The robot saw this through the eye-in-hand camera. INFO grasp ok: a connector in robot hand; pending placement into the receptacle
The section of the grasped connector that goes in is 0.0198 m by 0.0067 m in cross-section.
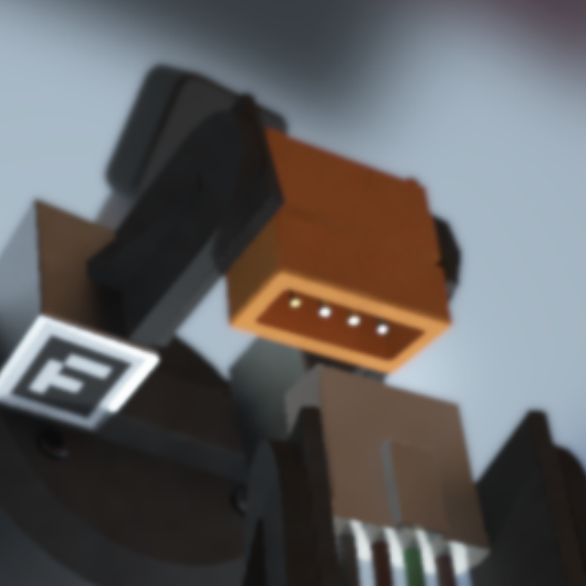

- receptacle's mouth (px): (340, 326)
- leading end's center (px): (372, 398)
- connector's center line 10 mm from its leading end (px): (384, 474)
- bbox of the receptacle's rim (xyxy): [252, 287, 428, 362]
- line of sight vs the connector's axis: 58°
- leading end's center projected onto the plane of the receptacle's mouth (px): (361, 322)
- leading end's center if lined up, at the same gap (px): (351, 401)
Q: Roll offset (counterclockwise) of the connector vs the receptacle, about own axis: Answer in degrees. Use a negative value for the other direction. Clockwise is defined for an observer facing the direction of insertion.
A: 0
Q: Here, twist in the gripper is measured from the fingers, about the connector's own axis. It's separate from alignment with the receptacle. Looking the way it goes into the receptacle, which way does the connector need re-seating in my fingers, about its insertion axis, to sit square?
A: Counterclockwise
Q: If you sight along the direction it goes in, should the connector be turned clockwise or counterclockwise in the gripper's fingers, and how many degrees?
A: Counterclockwise, 22 degrees
